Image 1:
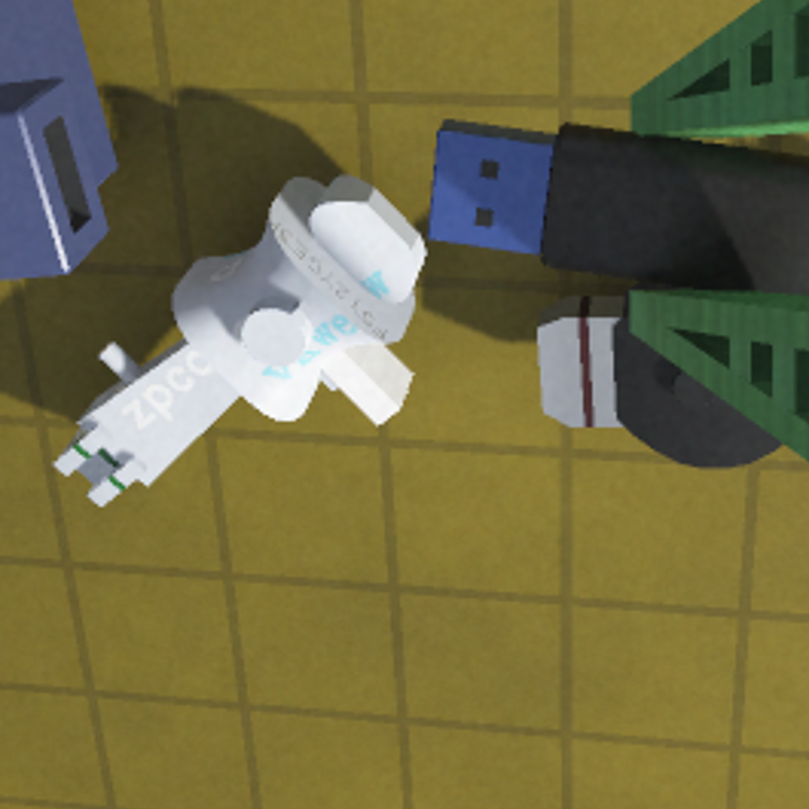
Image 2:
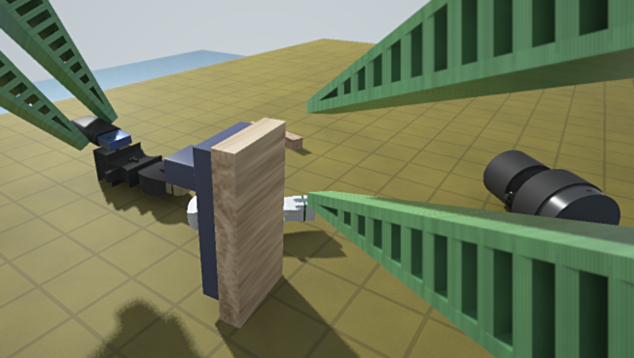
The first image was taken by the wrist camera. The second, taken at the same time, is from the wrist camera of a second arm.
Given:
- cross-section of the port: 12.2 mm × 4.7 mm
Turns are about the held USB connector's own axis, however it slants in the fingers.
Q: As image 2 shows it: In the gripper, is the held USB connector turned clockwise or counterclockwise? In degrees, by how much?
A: 21° clockwise

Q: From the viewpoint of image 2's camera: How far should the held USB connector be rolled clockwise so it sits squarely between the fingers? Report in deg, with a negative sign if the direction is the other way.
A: -21

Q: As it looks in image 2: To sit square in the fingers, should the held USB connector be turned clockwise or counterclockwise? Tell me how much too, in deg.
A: 21° counterclockwise

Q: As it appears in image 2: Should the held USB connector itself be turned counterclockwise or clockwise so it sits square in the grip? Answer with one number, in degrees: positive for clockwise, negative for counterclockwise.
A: -21
